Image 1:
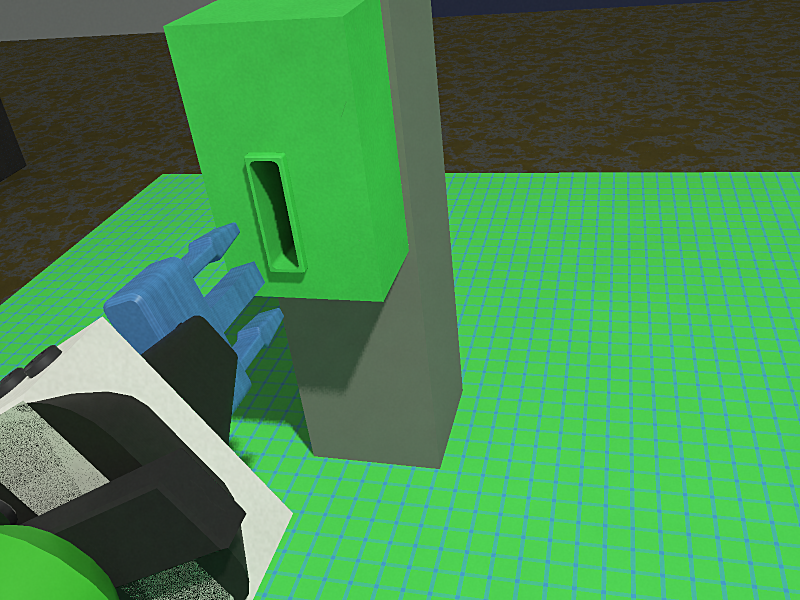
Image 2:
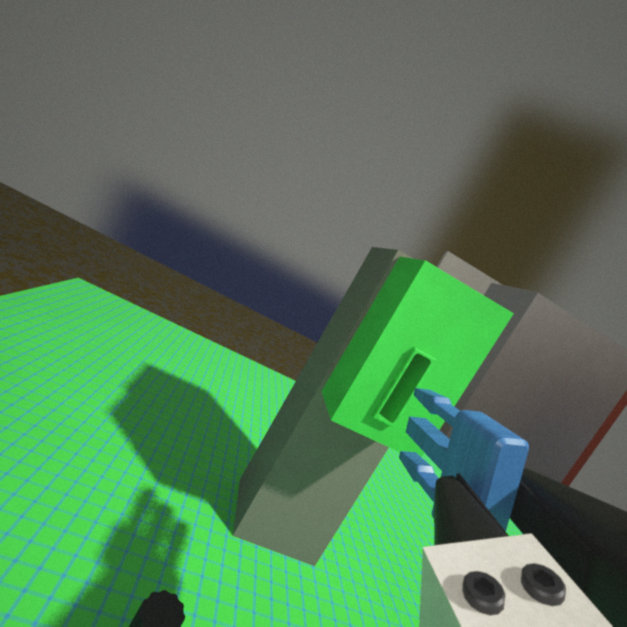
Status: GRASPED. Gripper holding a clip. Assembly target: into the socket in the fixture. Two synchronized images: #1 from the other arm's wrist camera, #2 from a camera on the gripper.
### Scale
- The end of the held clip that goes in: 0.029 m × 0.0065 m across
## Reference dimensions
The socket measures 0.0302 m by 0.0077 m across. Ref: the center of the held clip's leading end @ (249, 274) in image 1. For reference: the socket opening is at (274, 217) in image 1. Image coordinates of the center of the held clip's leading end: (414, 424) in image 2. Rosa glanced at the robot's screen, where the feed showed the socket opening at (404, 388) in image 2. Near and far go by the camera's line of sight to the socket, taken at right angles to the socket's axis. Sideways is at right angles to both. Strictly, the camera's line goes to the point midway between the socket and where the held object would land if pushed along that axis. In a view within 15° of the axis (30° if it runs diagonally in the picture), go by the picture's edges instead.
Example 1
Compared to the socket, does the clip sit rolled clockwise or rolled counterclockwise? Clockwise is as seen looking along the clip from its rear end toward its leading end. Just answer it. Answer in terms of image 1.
Counterclockwise

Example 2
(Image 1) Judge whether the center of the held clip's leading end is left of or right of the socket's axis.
Right

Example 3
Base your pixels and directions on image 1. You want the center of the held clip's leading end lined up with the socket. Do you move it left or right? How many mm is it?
4.0 mm left

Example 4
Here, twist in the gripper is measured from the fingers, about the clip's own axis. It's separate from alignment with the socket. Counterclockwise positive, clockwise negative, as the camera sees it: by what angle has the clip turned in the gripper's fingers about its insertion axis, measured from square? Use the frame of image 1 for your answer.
-13°

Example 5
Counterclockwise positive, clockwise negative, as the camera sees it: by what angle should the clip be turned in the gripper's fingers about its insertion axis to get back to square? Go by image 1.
13°

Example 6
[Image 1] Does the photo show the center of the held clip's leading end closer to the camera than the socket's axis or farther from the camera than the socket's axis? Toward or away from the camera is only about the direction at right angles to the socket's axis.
Farther

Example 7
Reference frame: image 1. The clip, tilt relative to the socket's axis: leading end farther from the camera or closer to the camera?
Farther

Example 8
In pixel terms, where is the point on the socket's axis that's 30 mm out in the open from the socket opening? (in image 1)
(222, 278)

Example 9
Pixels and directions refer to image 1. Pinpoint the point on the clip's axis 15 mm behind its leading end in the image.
(222, 304)

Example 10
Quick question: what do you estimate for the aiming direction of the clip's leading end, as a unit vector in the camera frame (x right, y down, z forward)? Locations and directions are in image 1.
[0.20, -0.46, 0.86]

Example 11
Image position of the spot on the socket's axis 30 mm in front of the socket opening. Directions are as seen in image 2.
(437, 427)

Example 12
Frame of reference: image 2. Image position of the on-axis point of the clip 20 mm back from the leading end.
(446, 454)

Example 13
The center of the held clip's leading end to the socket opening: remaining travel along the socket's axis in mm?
18.7 mm

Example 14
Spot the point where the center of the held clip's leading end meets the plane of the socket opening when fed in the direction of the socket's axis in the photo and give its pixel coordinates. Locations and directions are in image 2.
(397, 400)

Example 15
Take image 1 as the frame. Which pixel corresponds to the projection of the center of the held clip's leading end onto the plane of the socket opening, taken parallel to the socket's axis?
(279, 237)

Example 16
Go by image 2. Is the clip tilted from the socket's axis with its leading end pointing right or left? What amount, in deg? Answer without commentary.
5° left
